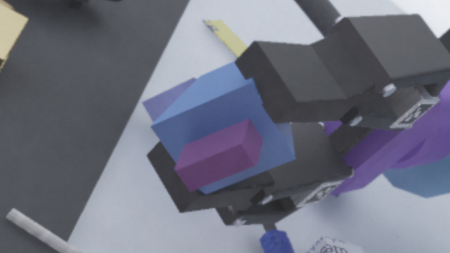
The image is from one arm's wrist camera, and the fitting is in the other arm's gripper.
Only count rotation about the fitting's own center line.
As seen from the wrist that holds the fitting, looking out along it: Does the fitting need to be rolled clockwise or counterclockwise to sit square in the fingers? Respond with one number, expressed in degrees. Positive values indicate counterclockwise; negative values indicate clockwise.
-22

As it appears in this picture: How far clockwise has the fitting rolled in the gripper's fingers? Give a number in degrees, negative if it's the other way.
+22
